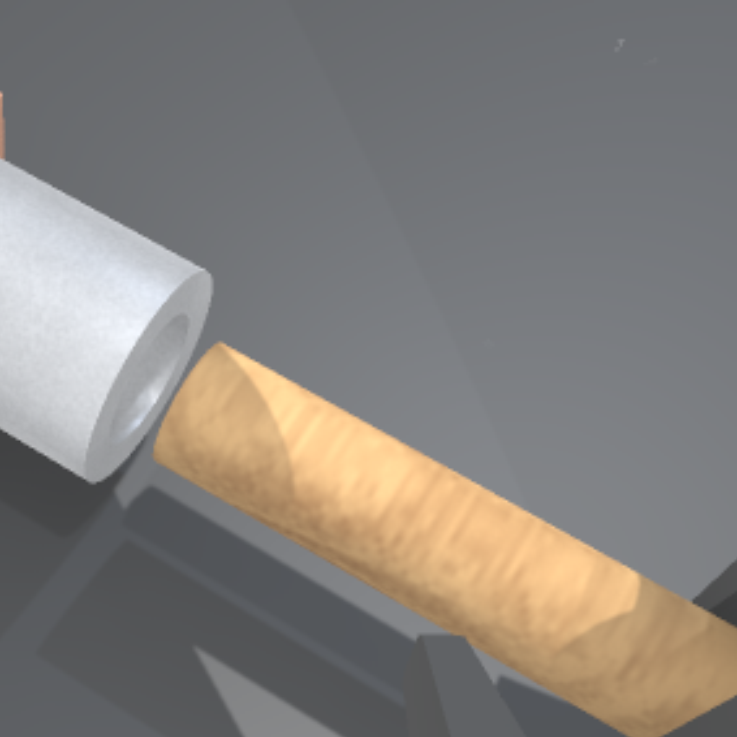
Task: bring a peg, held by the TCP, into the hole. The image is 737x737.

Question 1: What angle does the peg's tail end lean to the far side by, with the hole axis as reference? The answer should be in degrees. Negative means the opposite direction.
0

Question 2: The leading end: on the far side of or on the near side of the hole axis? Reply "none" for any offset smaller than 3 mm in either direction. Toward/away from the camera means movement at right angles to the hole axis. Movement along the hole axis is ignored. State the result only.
none

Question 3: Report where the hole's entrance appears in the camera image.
(149, 380)

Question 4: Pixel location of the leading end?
(188, 402)

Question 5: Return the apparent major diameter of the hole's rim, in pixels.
148 px

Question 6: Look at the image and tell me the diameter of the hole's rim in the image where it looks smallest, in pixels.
35 px

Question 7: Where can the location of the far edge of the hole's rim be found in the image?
(163, 388)

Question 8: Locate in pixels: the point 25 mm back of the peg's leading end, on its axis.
(347, 493)

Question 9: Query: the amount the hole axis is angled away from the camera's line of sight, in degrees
76 degrees

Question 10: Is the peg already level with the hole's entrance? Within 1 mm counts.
no

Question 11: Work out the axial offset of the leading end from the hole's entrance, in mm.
6.4 mm

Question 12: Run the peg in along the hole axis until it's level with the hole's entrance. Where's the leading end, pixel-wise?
(149, 380)

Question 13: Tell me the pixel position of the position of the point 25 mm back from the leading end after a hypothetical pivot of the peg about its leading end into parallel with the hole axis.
(347, 493)

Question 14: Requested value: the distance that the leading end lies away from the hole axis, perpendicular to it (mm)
0.2 mm
